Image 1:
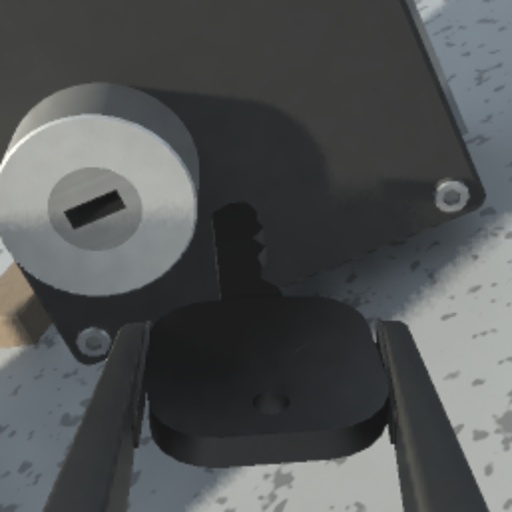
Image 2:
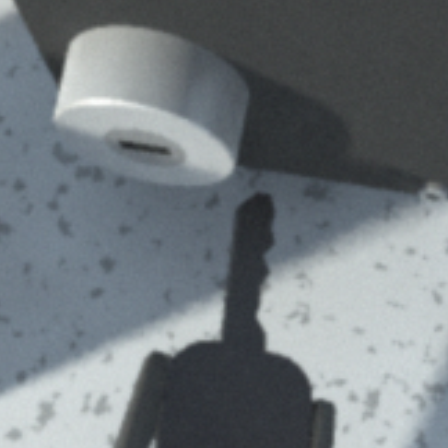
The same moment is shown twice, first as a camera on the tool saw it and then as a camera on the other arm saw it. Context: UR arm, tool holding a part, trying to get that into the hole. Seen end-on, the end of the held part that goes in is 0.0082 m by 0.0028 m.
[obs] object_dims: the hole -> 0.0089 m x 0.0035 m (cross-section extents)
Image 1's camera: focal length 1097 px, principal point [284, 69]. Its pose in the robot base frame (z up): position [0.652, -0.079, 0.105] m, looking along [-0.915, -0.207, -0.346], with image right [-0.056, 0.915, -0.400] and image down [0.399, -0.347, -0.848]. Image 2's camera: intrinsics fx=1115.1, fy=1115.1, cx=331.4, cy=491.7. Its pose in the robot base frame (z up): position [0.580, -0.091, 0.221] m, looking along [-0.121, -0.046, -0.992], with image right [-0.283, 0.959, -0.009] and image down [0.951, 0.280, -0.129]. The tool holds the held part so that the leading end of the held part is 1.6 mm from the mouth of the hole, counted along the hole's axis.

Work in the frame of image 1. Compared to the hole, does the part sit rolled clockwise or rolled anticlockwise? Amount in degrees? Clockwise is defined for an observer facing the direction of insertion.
Clockwise, 24 degrees
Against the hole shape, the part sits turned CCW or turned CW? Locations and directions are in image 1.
CW
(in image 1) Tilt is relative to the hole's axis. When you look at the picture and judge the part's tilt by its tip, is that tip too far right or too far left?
The tip is too far left.
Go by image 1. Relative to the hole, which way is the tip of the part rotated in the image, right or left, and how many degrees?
Left, 3 degrees
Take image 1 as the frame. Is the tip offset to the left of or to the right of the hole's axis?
Right
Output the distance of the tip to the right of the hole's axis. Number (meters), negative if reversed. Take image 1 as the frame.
+0.0214
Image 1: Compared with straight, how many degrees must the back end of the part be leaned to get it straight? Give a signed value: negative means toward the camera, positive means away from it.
+2°
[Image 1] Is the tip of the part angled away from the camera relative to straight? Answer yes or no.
yes
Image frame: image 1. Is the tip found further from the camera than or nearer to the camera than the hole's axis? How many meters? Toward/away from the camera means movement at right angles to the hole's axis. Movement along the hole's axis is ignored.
Nearer, 0.0029 m
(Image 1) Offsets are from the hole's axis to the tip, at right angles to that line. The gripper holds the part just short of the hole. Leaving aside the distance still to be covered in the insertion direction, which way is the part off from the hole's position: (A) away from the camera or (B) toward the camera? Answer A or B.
B
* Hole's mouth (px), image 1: [95, 209]
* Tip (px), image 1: [238, 210]
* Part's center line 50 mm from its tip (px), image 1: [272, 422]
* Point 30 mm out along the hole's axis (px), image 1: [68, 323]
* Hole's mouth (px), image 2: [145, 147]
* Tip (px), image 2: [261, 195]
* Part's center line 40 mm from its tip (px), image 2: [235, 417]
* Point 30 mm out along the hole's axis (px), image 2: [110, 317]
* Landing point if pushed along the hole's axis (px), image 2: [263, 186]
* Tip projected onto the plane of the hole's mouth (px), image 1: [238, 205]
